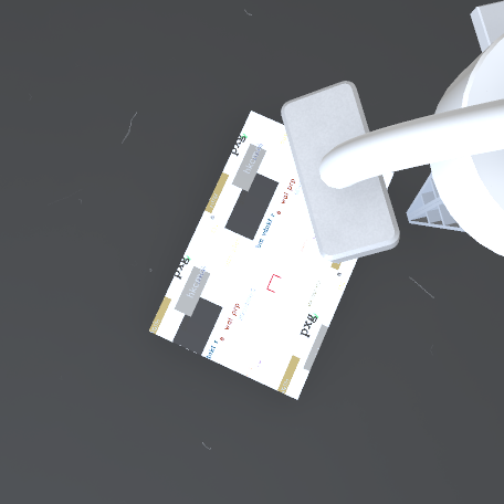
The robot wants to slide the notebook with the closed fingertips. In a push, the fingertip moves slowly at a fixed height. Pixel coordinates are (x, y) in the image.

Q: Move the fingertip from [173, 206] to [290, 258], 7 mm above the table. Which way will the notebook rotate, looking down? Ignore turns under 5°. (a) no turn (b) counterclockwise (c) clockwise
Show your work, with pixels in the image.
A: In the image, it goes mostly right.
The center of mass is at [272, 252].
The push's line passes through the center of mass.
Pushing right, through the center of mass, slides it with almost no turn.
Answer: a
